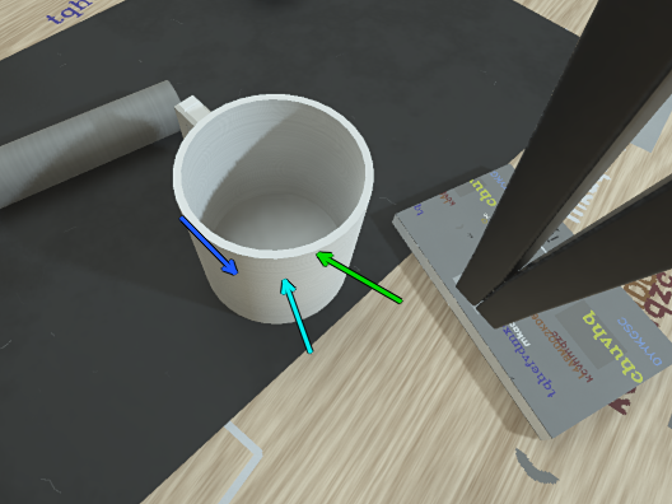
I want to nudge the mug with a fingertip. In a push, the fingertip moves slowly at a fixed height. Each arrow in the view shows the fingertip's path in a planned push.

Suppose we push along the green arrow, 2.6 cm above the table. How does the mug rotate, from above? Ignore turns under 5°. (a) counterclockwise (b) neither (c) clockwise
b
